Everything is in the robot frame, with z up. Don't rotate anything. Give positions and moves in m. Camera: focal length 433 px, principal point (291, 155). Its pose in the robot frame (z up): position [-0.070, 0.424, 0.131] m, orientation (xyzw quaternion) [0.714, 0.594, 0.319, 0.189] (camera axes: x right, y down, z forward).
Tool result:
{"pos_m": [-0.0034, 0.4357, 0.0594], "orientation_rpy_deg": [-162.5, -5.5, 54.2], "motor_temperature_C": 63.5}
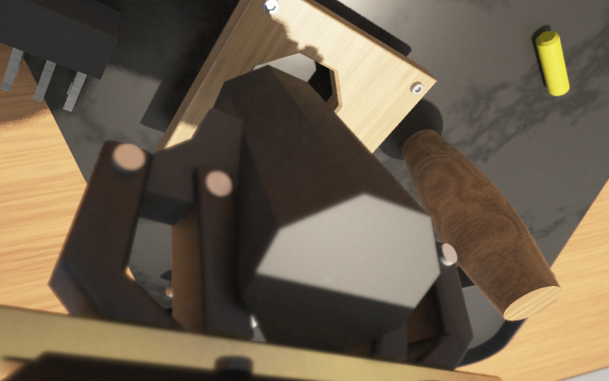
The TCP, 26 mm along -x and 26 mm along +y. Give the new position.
[-0.0294, 0.4617, 0.0594]
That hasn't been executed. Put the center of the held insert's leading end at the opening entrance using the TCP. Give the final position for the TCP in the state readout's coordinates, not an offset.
[0.0040, 0.4456, 0.0442]
